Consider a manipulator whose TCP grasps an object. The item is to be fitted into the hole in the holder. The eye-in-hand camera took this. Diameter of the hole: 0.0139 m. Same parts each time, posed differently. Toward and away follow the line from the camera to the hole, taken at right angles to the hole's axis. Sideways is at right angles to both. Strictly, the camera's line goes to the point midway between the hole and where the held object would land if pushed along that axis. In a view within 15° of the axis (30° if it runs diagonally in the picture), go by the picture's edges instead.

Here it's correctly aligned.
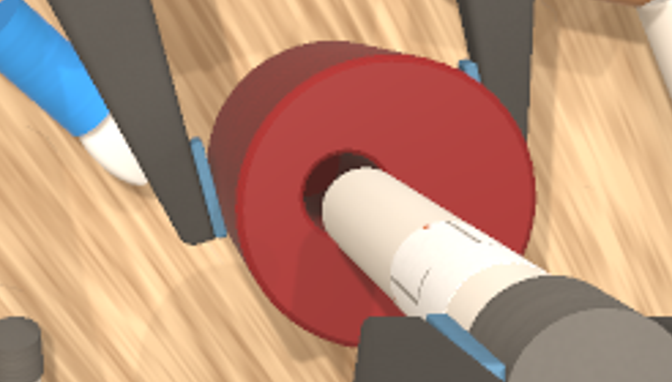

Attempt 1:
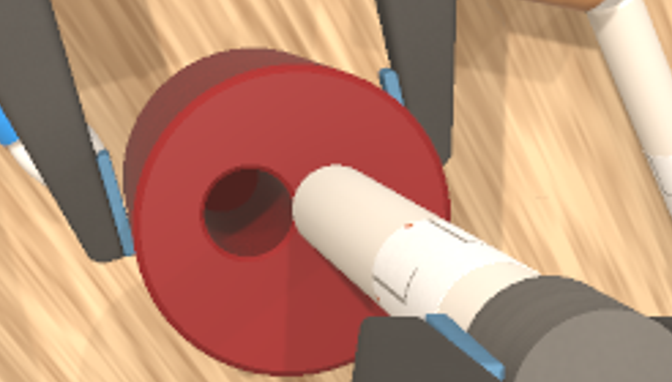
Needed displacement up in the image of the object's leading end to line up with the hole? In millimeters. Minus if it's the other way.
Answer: -1.3
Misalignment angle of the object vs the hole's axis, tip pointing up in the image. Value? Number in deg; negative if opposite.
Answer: 0
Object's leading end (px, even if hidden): (333, 206)
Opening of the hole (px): (249, 213)
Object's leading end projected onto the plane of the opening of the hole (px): (332, 206)
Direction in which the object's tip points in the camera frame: [-0.04, -0.20, 0.98]

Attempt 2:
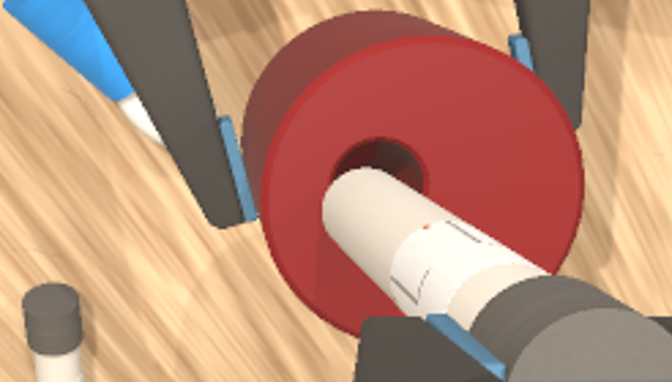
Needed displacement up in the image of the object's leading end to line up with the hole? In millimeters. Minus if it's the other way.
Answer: 3.5
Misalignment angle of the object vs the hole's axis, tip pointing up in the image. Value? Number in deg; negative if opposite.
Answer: -3
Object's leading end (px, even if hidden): (363, 209)
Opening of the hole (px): (378, 186)
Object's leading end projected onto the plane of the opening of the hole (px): (362, 208)
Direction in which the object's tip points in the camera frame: [0.01, -0.20, 0.98]

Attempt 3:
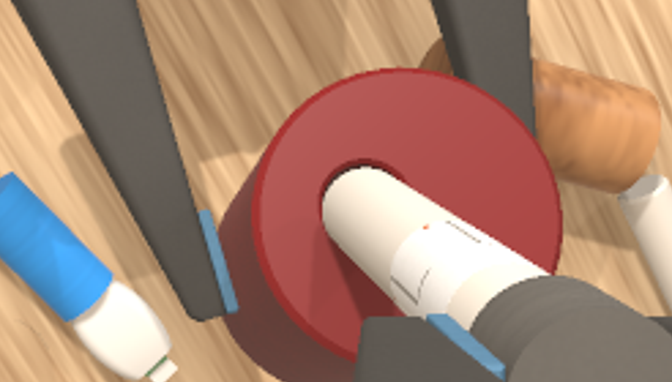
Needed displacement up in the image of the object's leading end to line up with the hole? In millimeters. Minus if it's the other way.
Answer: 1.5
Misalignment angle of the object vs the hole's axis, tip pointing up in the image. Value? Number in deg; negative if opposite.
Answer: 20
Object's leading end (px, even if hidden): (363, 209)
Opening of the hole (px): (366, 205)
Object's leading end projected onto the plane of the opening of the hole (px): (356, 214)
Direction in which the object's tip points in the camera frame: [0.01, -0.20, 0.98]

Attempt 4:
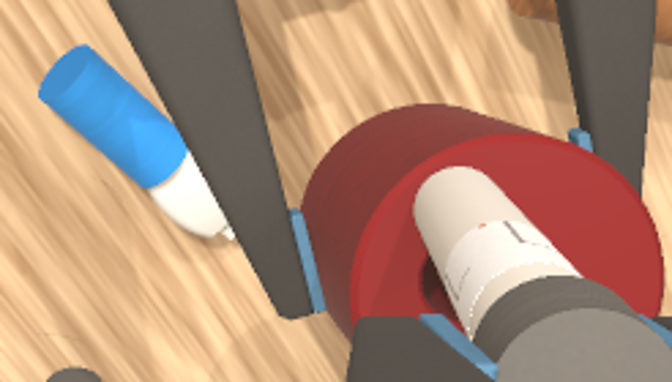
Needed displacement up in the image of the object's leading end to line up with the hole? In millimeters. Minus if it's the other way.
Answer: -11.9
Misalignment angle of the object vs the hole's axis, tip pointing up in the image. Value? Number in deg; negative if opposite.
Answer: 0
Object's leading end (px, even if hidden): (457, 208)
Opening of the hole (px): (466, 280)
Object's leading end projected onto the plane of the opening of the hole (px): (452, 205)
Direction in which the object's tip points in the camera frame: [0.16, -0.20, 0.97]

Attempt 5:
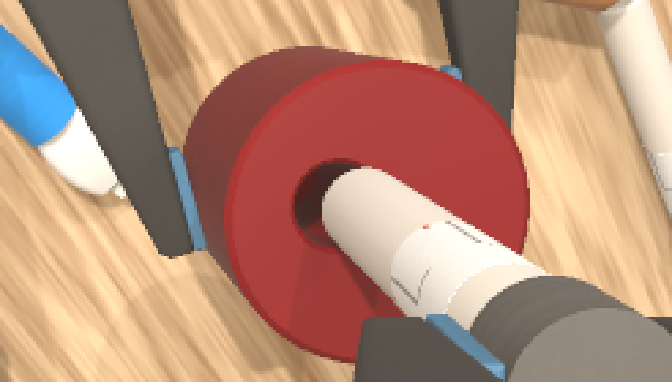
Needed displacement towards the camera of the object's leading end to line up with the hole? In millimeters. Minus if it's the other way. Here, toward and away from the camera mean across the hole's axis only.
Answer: 1.7
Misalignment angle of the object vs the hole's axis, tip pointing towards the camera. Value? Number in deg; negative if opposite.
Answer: -3
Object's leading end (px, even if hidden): (363, 209)
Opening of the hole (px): (338, 206)
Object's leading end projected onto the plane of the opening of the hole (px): (353, 203)
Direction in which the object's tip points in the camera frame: [0.01, -0.20, 0.98]

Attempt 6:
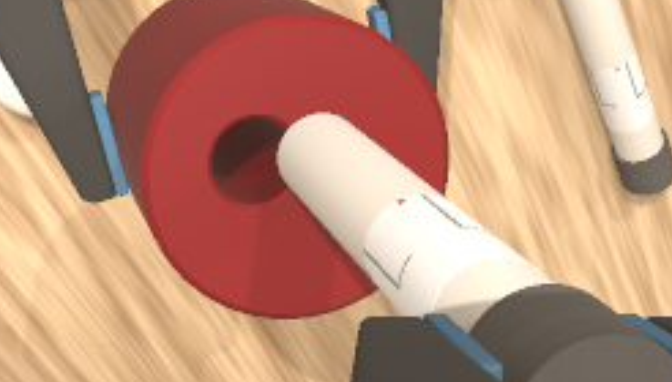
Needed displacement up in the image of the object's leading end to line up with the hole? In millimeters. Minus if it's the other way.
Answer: -2.4
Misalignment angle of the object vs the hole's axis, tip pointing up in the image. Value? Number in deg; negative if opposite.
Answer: 1
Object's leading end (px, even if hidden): (318, 154)
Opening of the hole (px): (256, 162)
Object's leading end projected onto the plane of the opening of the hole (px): (309, 146)
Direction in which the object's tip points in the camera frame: [-0.07, -0.30, 0.95]

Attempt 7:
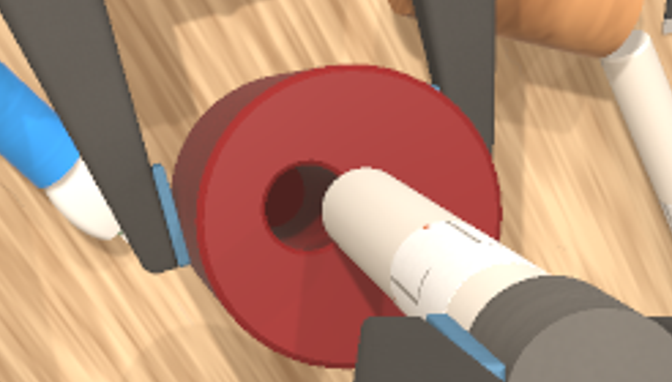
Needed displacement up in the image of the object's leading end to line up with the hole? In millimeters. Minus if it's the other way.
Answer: -0.4
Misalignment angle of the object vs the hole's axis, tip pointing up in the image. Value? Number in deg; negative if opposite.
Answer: 5
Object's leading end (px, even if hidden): (363, 209)
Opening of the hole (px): (308, 208)
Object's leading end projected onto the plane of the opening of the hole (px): (351, 205)
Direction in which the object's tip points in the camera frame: [0.01, -0.20, 0.98]
